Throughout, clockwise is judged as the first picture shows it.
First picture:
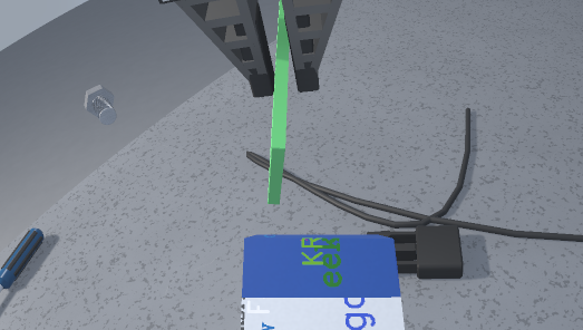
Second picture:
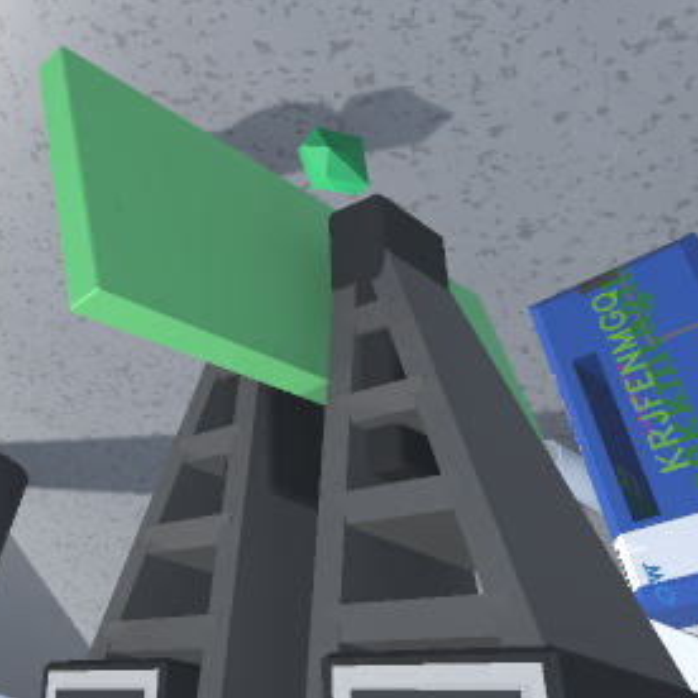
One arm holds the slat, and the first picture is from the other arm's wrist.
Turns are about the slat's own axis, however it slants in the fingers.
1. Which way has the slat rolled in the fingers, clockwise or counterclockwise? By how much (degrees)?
clockwise, 12 deg
